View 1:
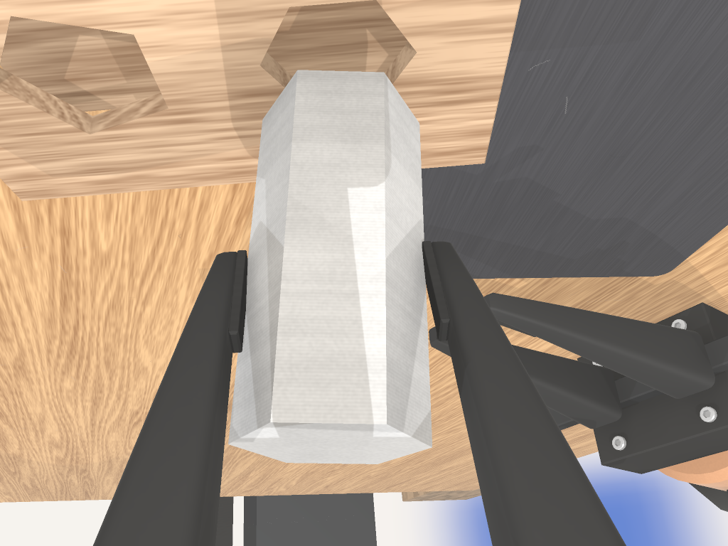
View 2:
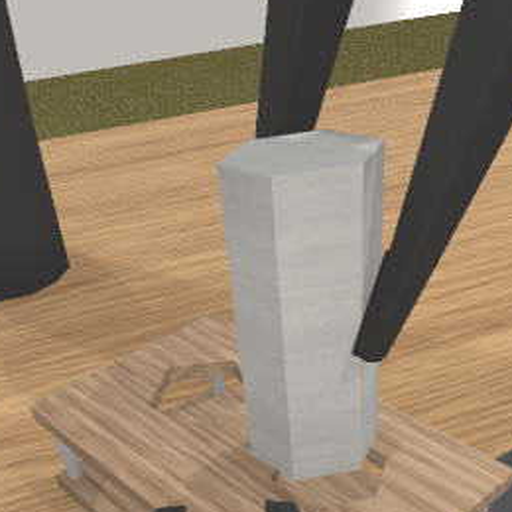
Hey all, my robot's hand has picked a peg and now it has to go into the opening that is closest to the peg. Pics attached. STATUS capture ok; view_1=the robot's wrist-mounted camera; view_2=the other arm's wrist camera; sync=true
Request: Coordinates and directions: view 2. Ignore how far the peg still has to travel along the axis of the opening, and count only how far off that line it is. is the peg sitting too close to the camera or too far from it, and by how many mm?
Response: too close to the camera, 4.0 mm
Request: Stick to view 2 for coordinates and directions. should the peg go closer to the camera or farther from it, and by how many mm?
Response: farther from the camera, 4.0 mm
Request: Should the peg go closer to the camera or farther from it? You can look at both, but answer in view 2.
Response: Farther
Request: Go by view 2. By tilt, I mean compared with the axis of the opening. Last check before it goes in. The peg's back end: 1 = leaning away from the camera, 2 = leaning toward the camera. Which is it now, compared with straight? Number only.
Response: 1
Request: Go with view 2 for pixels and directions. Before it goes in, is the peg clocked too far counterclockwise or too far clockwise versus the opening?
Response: clockwise
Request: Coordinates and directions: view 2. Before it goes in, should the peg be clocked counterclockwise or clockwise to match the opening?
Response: counterclockwise
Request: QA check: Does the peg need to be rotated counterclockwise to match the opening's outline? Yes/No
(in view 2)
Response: Yes
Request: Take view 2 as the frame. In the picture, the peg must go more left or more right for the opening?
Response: More right
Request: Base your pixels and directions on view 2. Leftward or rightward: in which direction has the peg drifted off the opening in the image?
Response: Leftward
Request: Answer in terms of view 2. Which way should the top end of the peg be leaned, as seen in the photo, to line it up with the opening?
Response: Right
